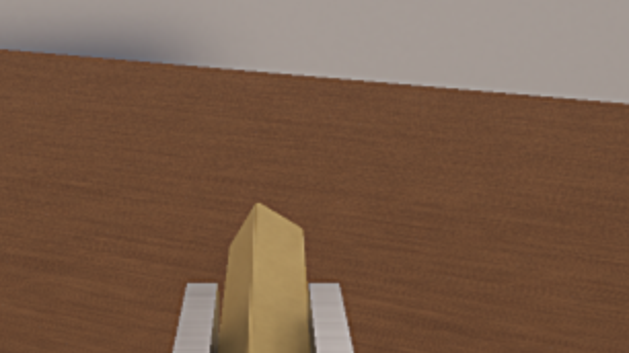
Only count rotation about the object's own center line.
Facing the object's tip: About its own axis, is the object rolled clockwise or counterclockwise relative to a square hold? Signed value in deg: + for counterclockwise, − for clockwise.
31
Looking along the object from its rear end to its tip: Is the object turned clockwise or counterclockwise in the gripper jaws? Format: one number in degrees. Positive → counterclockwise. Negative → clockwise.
-31
